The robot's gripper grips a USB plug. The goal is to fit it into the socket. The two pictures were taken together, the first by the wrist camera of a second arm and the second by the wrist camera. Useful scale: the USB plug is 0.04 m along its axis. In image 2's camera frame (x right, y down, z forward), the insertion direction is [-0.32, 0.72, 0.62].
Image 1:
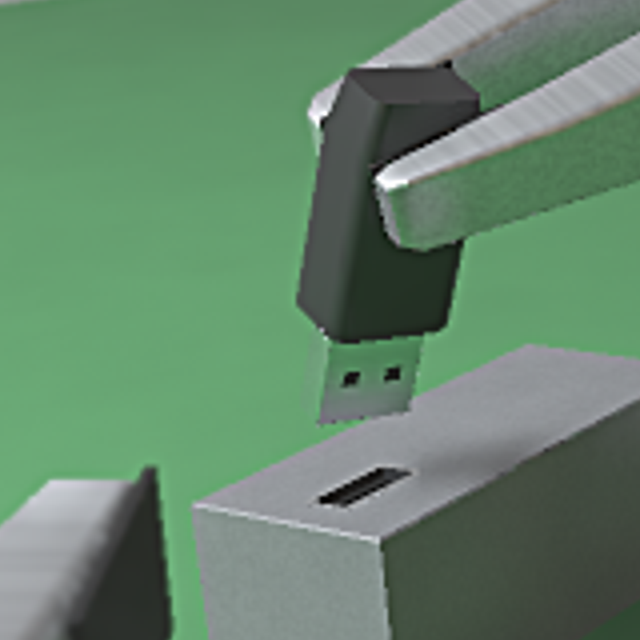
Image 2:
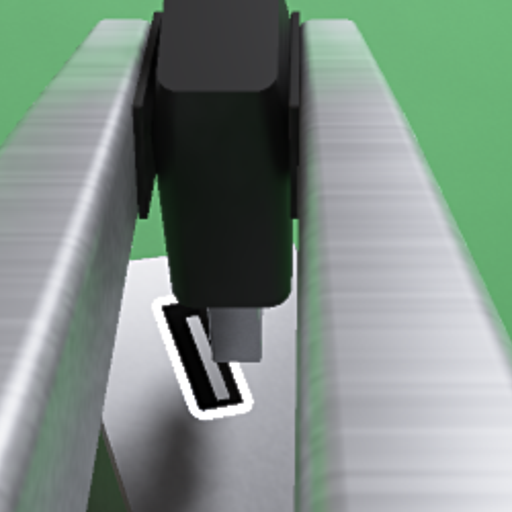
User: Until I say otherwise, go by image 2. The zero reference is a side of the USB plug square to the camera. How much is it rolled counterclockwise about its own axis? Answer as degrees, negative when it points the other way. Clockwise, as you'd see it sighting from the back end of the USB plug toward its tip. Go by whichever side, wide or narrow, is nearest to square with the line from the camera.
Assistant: -5
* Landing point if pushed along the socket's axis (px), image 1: (362, 483)
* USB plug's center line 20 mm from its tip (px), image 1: (383, 253)
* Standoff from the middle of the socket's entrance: 8.8 mm
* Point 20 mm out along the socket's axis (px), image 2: (261, 225)
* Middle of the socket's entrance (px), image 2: (201, 353)
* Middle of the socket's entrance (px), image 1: (364, 486)

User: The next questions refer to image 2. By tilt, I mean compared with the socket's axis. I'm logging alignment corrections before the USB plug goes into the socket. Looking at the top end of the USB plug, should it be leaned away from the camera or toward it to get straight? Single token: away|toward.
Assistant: away

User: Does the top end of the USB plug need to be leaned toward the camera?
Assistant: No
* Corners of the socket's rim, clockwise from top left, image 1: (312, 501), (381, 466), (415, 472), (345, 508)
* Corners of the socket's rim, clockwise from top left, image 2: (159, 305), (203, 298), (245, 404), (199, 412)
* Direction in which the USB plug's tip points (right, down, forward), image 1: [-0.23, 0.83, 0.51]
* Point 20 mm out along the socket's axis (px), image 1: (345, 317)

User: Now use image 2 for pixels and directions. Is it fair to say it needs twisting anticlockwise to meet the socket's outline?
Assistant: Yes

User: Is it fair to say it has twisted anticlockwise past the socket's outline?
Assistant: No

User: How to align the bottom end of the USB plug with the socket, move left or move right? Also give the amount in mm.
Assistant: Left, 1.3 mm

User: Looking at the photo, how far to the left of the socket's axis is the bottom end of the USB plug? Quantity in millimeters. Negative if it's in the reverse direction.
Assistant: -1.3
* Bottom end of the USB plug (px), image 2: (239, 306)
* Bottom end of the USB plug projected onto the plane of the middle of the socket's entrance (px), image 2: (213, 359)
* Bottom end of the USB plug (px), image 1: (354, 409)

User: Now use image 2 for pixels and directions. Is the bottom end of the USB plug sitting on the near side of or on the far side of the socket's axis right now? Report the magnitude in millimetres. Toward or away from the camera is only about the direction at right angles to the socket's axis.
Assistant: 0.0 mm
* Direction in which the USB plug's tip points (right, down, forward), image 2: [0.00, 0.67, 0.74]

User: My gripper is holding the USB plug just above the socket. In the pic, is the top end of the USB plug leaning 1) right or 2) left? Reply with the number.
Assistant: 2

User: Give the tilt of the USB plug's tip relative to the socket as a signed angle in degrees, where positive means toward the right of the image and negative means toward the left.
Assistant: +15°

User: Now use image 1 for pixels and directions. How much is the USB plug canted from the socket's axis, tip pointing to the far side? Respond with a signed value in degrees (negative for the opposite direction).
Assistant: 14

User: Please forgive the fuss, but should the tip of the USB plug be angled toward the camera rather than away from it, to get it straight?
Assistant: Yes
